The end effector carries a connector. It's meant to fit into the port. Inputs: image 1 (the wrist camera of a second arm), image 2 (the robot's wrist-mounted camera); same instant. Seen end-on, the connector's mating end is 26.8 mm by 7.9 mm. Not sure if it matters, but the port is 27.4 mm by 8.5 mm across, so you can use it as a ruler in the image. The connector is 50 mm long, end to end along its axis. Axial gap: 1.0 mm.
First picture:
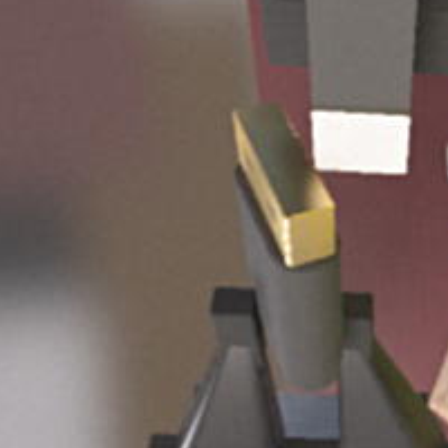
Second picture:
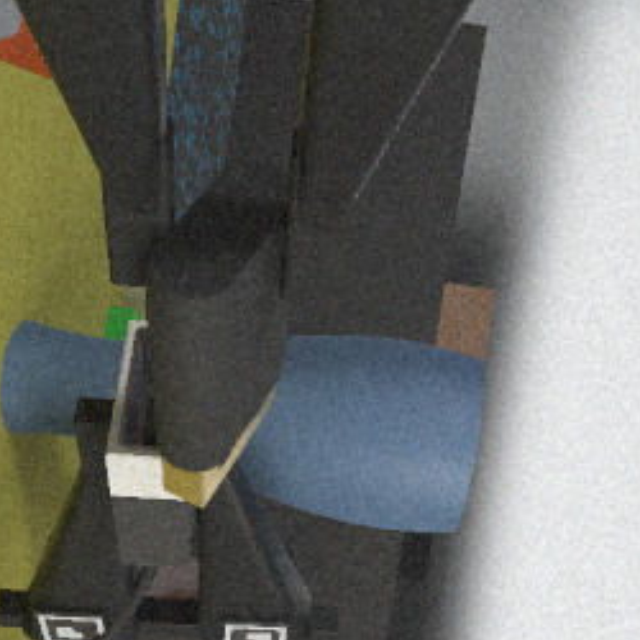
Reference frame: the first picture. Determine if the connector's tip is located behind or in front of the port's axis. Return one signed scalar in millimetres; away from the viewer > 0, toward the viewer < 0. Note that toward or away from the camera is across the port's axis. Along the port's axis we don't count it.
-11
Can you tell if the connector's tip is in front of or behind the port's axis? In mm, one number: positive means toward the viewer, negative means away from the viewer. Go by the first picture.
11
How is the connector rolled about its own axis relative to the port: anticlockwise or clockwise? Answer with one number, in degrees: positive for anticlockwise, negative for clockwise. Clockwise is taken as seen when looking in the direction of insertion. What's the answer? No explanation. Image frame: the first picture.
-25
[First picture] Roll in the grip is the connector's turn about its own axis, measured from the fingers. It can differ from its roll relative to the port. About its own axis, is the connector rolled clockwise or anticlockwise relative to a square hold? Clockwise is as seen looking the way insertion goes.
Clockwise
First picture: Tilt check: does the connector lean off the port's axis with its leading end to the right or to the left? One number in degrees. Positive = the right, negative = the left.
0
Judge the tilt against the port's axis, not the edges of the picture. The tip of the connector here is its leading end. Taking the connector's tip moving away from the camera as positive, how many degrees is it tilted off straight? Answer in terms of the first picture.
4°
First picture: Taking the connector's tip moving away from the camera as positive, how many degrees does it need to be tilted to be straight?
-4°
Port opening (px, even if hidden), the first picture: (365, 100)
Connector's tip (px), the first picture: (281, 155)
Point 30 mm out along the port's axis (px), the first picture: (364, 213)
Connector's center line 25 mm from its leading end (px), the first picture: (290, 256)
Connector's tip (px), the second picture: (221, 442)
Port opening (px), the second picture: (155, 386)
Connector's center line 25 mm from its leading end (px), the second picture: (223, 351)
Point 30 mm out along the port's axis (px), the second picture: (148, 259)
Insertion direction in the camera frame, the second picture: [-0.12, 0.56, 0.82]
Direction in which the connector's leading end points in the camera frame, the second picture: [-0.12, 0.50, 0.86]
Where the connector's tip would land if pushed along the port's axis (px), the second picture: (221, 446)
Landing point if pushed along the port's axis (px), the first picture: (280, 150)
